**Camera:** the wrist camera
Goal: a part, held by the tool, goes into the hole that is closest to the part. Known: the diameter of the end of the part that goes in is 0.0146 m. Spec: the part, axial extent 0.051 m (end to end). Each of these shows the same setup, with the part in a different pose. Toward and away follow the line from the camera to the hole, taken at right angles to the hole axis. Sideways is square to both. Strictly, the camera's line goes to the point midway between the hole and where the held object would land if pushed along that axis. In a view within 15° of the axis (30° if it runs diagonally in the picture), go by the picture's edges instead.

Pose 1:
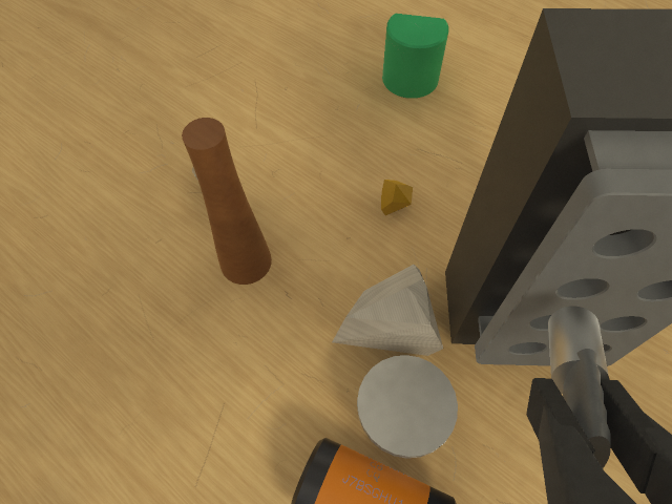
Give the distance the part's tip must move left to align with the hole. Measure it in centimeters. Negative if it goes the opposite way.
-0.48
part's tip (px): [572, 323]
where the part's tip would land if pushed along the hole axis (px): [566, 290]

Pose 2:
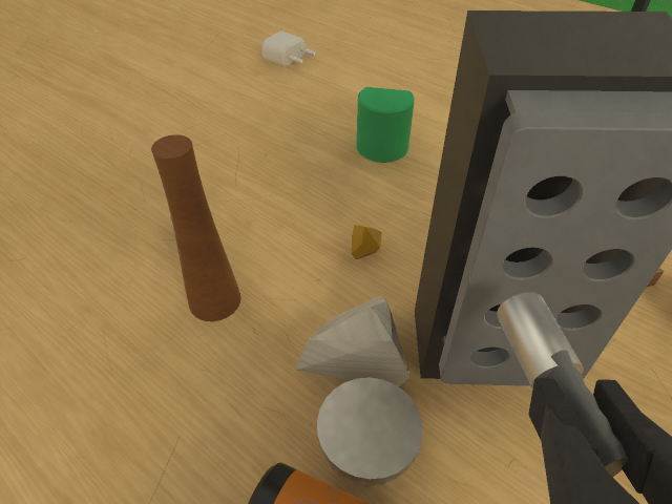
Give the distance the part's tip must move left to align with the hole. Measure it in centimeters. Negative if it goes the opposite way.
-0.57
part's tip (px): [519, 306]
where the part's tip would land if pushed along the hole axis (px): [508, 265]

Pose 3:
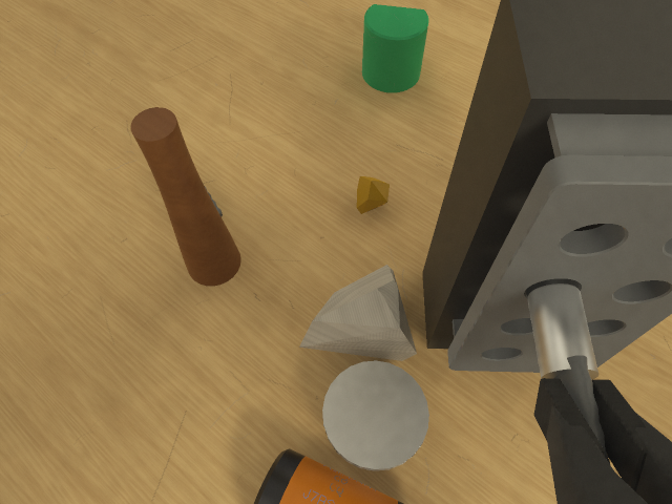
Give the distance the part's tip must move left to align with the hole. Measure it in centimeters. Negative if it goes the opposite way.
0.00
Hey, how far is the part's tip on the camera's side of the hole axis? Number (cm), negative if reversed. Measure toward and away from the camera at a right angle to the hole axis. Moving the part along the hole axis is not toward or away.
0.00
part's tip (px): [553, 294]
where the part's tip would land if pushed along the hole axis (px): [552, 290]

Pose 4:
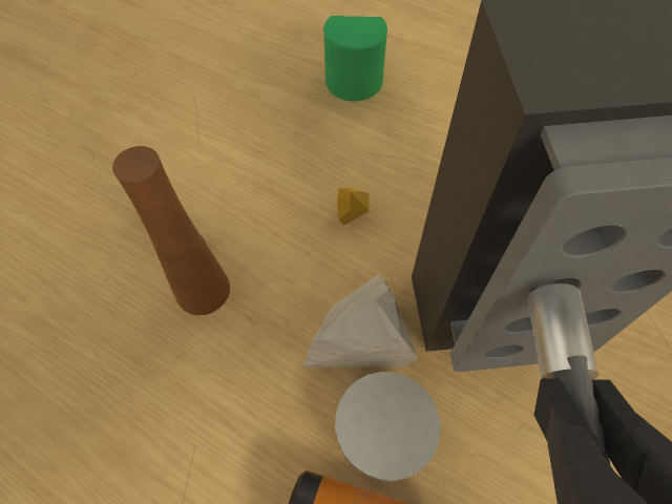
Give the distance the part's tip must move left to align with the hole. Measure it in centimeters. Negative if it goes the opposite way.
-0.07
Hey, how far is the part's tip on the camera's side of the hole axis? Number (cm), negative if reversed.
0.58
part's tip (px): [553, 294]
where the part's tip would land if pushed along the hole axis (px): [549, 284]
